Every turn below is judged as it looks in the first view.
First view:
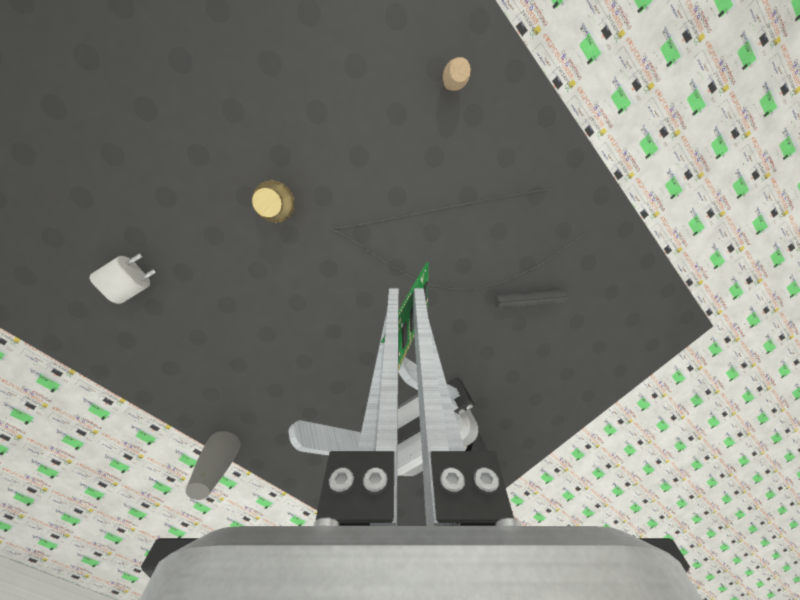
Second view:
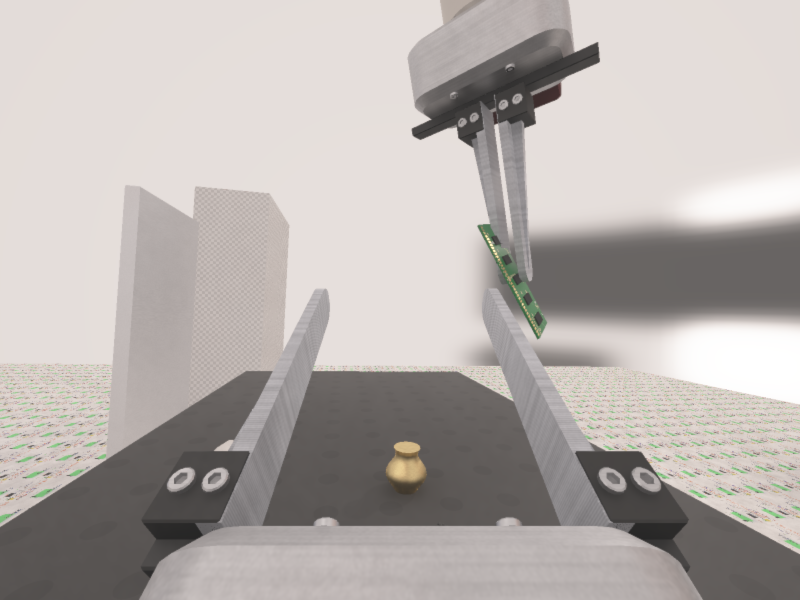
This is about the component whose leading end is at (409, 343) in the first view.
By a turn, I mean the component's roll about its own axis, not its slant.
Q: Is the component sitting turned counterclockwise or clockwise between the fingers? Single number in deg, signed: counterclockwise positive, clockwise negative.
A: -18.9
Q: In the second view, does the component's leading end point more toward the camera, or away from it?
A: Toward
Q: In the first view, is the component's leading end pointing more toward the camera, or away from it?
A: Away
